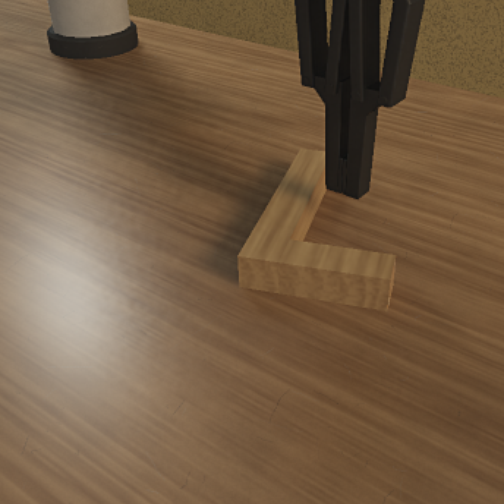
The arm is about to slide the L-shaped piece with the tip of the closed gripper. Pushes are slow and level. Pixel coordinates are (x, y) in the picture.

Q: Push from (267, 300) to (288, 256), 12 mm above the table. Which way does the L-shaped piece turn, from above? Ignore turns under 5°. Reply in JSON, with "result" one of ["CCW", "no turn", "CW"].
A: {"result": "no turn"}
